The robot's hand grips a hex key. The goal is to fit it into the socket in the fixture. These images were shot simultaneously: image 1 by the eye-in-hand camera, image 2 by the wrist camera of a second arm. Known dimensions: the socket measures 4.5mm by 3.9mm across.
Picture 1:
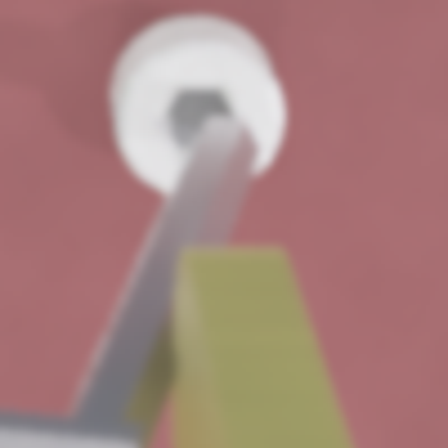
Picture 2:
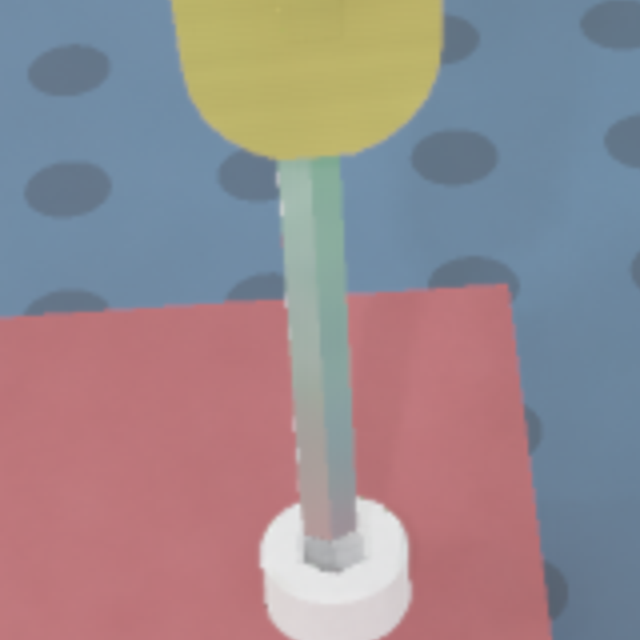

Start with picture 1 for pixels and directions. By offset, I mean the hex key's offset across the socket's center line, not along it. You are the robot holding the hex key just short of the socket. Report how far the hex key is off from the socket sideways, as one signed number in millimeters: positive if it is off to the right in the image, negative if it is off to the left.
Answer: +1.2 mm
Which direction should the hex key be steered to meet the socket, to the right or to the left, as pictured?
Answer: It should be steered to the left.
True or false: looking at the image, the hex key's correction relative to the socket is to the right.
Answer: False
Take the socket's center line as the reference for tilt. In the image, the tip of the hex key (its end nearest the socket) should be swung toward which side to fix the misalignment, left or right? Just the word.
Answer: left
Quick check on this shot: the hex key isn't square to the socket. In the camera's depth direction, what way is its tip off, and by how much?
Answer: Away from the camera, 4.5°
